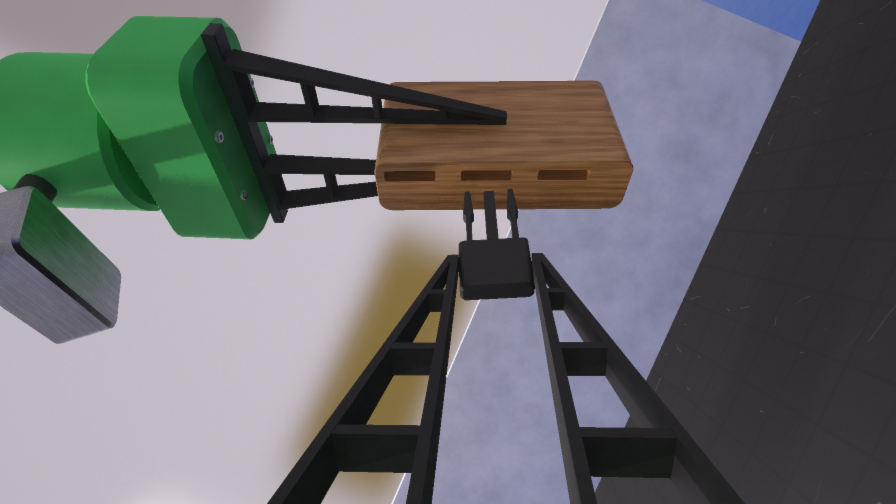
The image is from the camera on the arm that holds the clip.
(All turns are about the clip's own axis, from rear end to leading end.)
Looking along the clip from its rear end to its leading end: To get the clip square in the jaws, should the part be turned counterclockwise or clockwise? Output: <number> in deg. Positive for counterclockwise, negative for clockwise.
0
